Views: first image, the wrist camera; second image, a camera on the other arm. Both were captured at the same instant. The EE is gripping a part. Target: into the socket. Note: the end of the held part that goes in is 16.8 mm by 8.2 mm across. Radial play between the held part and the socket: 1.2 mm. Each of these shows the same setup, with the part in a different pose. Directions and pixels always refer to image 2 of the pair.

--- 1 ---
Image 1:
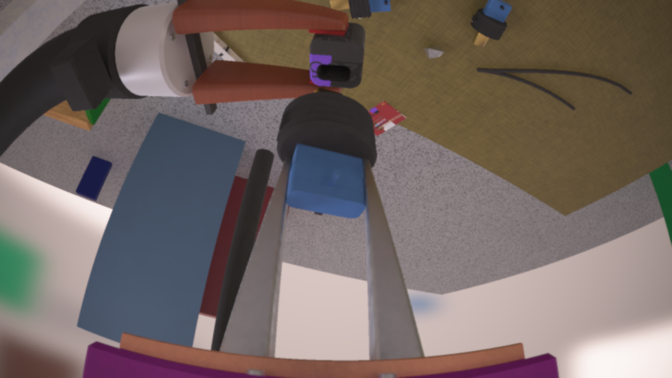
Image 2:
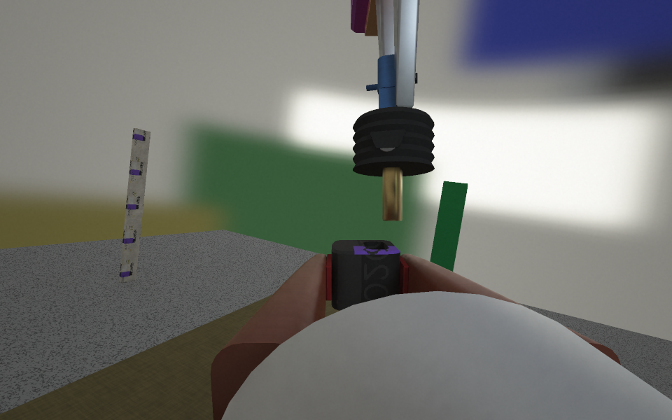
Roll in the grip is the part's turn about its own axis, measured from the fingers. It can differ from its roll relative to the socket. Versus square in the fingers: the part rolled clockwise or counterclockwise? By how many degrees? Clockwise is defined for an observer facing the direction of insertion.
clockwise, 16 degrees
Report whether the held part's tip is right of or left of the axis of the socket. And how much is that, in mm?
right, 8 mm
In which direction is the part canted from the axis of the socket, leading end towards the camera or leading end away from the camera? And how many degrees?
towards, 6 degrees

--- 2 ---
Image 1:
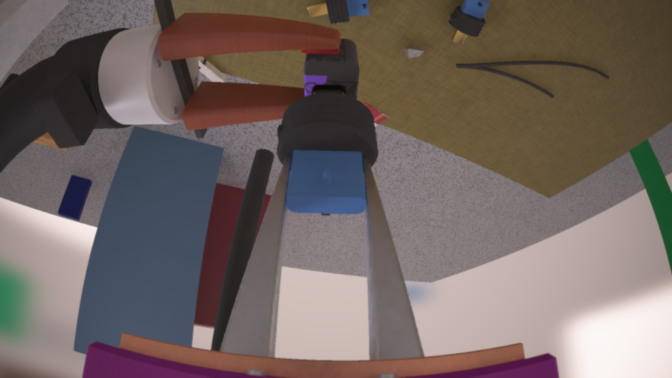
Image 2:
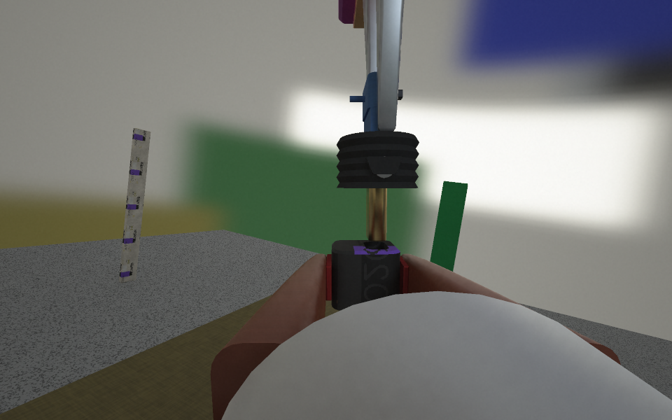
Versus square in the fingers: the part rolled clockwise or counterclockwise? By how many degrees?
0 degrees
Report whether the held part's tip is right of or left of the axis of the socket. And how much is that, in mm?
0 mm
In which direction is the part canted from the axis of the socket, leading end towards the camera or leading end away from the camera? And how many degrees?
0 degrees
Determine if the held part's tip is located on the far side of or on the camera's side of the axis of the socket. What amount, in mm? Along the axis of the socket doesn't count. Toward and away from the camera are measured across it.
0 mm

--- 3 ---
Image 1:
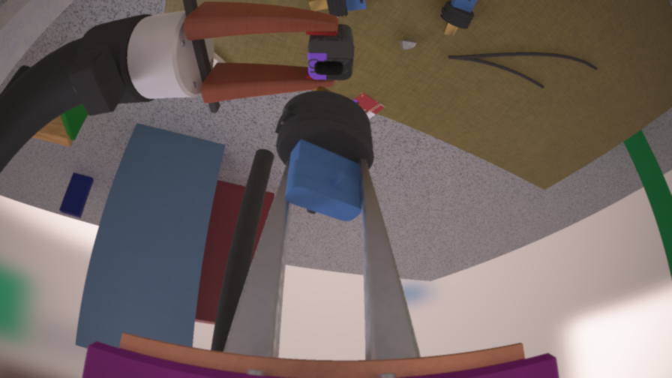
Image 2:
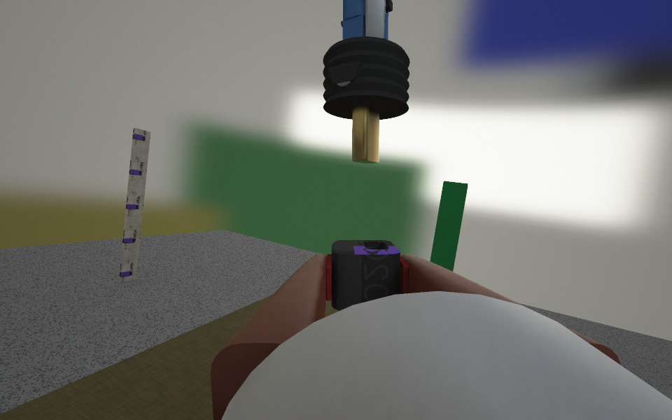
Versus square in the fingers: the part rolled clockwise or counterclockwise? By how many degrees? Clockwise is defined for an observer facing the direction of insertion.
clockwise, 29 degrees
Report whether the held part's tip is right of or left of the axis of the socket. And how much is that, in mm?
left, 5 mm
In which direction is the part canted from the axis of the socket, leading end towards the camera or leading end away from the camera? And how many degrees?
0 degrees
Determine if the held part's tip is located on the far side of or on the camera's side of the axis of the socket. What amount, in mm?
camera's side, 1 mm

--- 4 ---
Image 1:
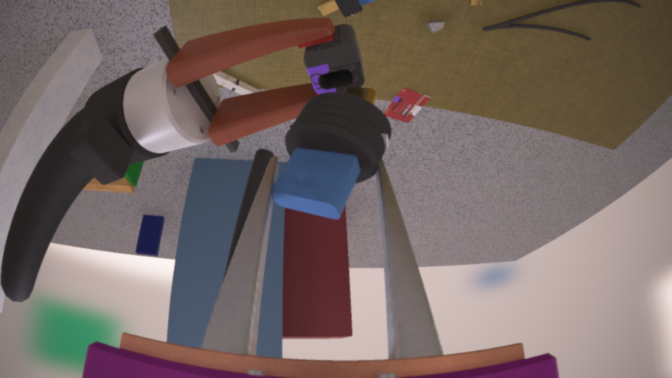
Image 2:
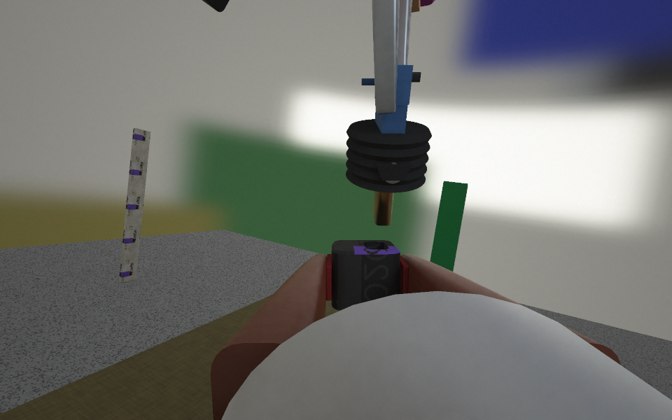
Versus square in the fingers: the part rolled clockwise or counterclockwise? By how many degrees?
counterclockwise, 17 degrees
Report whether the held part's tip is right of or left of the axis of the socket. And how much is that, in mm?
right, 3 mm
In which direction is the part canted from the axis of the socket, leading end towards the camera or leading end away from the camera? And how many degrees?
away, 22 degrees
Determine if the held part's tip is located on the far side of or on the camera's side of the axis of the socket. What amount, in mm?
far side, 13 mm

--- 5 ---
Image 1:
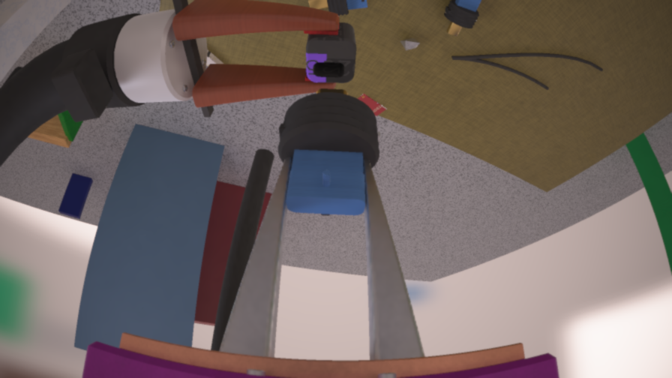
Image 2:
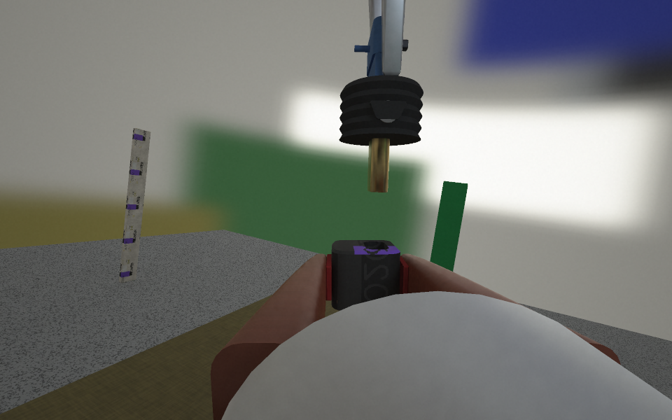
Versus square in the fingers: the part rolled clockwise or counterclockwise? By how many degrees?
0 degrees
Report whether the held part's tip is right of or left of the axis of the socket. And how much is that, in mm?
0 mm
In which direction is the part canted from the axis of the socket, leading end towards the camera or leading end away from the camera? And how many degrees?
away, 1 degree
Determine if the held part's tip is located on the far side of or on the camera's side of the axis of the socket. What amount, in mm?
far side, 2 mm

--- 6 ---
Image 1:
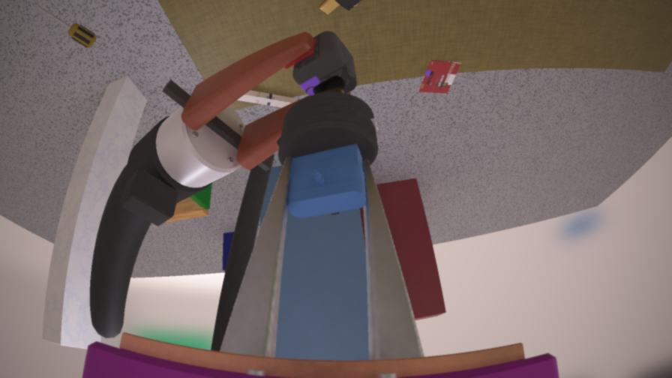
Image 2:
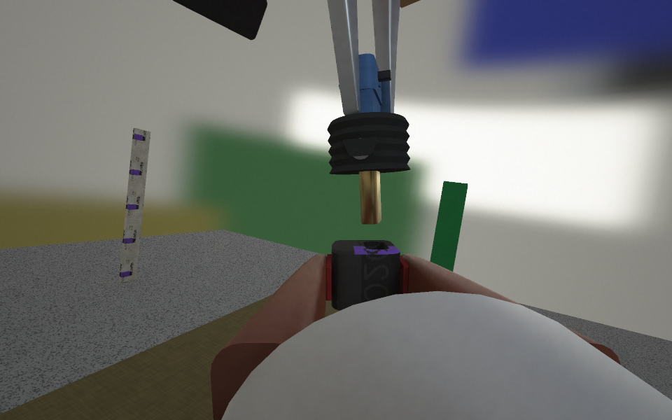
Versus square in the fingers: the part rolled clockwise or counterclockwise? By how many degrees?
counterclockwise, 20 degrees
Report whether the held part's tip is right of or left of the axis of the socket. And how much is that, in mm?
left, 2 mm
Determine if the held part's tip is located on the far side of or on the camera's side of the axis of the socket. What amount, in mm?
far side, 1 mm
